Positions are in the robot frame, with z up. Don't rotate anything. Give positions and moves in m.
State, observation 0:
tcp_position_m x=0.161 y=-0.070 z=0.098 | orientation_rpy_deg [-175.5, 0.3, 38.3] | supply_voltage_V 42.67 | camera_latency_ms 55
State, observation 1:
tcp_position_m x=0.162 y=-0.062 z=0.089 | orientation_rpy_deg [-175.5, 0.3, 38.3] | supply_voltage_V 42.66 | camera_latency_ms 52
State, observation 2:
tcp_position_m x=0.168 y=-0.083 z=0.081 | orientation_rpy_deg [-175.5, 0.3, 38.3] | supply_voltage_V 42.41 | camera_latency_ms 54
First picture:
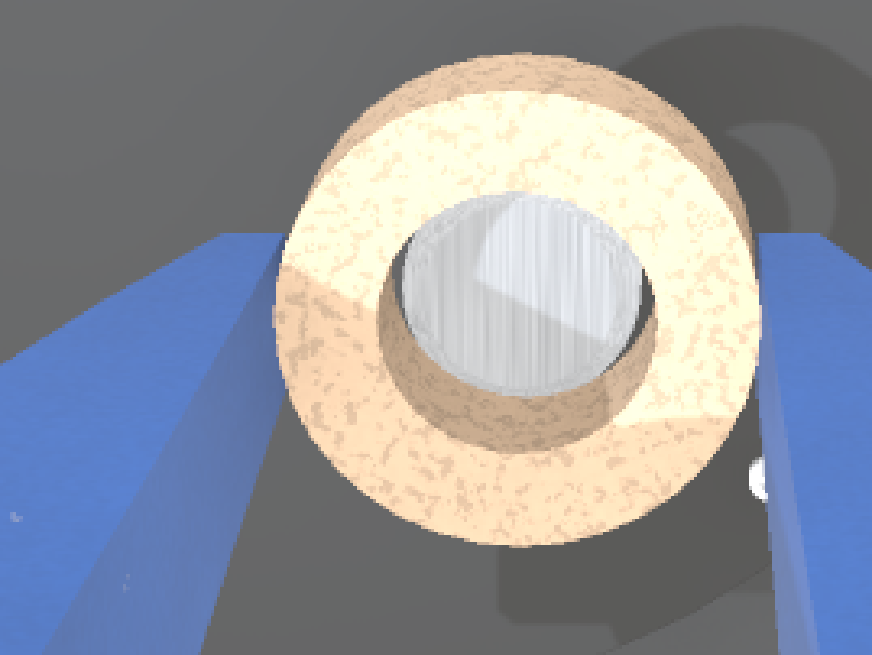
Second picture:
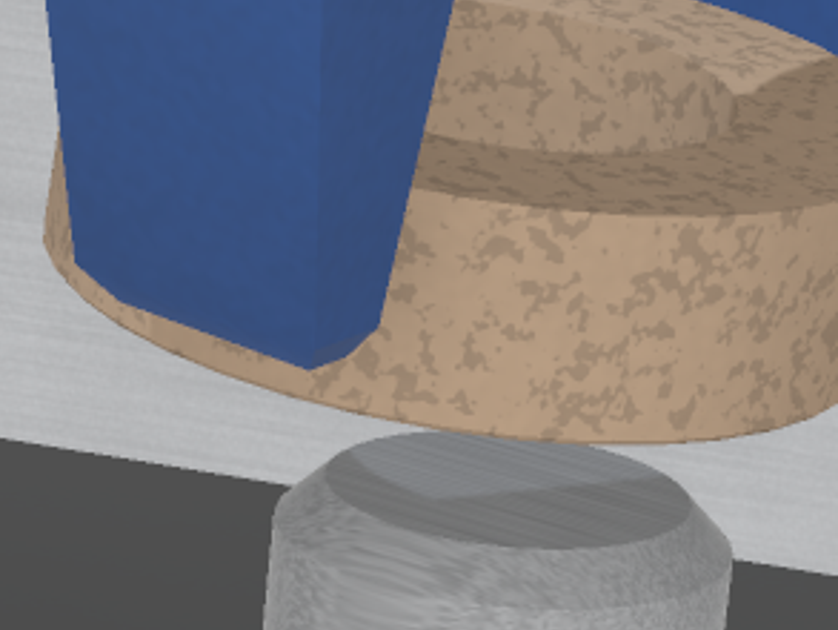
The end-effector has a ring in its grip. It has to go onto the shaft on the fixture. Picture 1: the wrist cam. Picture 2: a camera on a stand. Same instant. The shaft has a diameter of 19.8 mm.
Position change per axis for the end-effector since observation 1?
x=0.006 y=-0.021 z=-0.008
